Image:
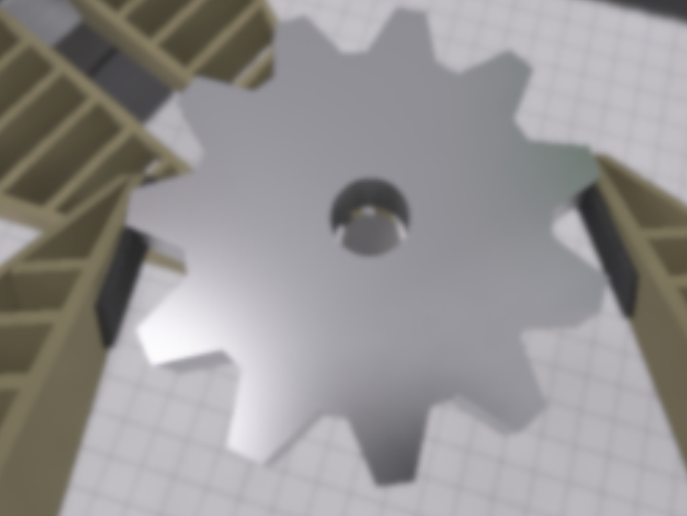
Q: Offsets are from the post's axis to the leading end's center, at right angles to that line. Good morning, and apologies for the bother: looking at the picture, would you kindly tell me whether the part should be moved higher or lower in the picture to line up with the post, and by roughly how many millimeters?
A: Higher, by 1.5 mm
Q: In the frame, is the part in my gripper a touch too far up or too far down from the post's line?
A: down
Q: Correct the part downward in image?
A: No
